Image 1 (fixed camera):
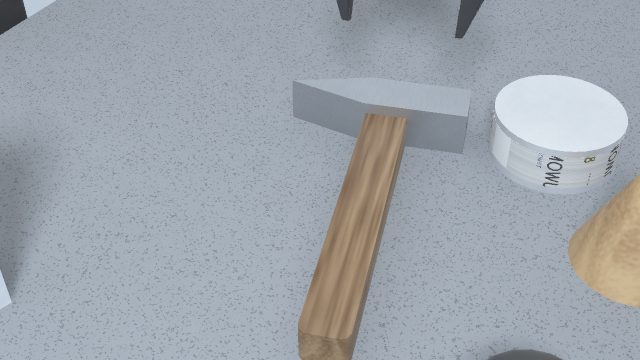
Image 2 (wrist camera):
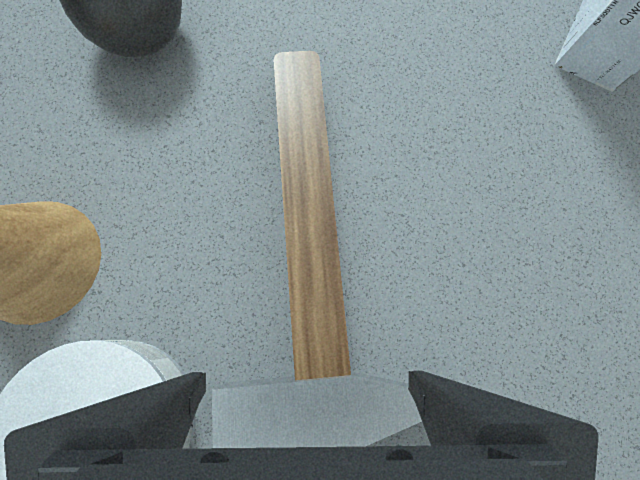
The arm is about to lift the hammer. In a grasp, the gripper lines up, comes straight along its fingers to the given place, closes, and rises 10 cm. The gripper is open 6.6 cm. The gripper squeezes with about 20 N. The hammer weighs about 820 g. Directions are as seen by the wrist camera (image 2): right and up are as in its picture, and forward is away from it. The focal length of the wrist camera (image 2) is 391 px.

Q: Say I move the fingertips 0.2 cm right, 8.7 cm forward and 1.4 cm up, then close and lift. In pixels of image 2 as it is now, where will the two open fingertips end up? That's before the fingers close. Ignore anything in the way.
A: (256, 298) and (376, 298)

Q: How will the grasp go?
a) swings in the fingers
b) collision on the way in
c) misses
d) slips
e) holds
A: a
